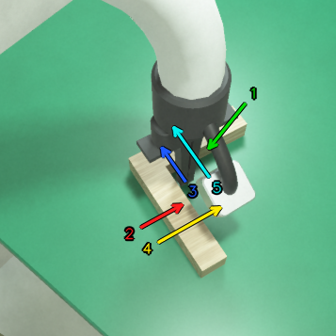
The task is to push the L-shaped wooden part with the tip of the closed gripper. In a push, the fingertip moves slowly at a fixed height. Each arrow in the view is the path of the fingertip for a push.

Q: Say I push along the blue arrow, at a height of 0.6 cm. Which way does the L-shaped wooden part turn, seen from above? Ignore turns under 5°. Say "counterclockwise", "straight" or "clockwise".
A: straight
